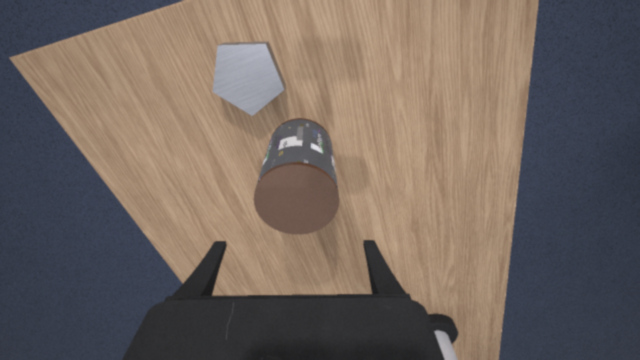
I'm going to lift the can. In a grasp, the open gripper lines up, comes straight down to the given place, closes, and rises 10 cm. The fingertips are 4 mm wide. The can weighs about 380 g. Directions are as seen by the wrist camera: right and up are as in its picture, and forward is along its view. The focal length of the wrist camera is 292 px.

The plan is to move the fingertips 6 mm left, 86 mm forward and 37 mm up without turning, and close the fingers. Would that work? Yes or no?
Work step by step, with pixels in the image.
Open fingertips: [251, 180] and [342, 180]
Their height above the table: 95 mm
Way in: clear.
The fingers overlap it by 15 mm from their tips.
Width at the pads: 70 mm
Once gripped, the pads press on it about 15° from head-on.
Weight: about 380 g
Center of mass: [299, 171], 13 mm horizontally from the middle of where it's gripped
The pads can hold that.
Answer: Yes

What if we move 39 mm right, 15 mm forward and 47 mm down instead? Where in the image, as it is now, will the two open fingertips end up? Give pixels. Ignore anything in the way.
[294, 311] and [420, 309]

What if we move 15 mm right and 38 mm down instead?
[252, 308] and [389, 306]
